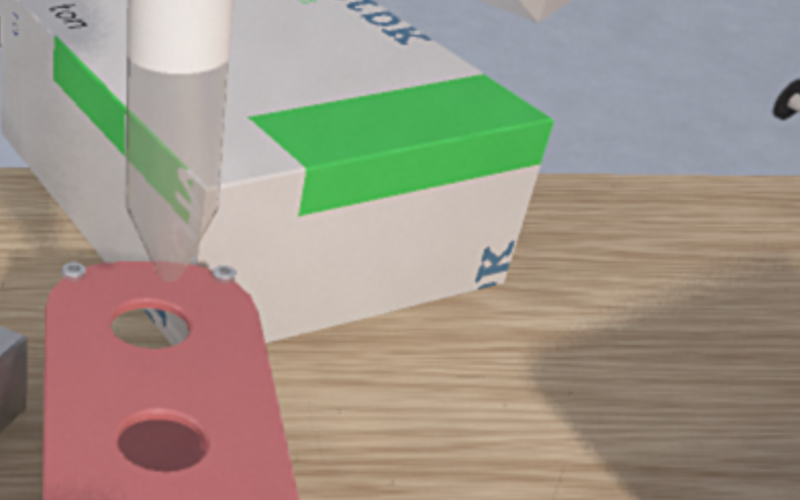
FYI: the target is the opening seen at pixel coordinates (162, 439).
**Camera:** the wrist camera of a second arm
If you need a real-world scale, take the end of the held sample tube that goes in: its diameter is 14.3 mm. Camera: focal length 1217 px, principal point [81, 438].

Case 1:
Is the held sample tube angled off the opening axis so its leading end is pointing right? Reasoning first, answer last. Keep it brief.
Leading end at [168, 275]
30 mm back along its center line: [176, 96]
If it were straight, that would be at [185, 98]
The difference has a component of 9.6 px left
At about 7.05 px/mm, that's 9.6 / 7.05 = 1.4 mm
Its top leans asin(1.4 / 30) = 3° that way, so its leading end points right
So: yes

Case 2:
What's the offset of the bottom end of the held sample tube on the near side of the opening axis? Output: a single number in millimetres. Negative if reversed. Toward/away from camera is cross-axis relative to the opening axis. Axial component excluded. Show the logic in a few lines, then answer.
Leading end at [168, 275], opening at [162, 439]
Gap along the axis ≈ 24.5 mm
Pushed straight in, it lands at [157, 395]
Its miss has a component of 43.7 px to the far side
Scale that way ≈ 3.83 px/mm
Offset = 43.7 / 3.83 = 11.4 mm
So: -11.4

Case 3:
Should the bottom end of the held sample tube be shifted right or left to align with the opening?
right
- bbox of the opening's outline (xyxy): [117, 410, 207, 469]
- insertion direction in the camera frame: [-0.03, 0.75, 0.66]
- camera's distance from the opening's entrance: 20.1 cm
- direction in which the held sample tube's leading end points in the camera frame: [0.01, 0.76, 0.65]
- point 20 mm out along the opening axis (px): [172, 341]
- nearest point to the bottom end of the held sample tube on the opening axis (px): [174, 318]
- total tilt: 3°
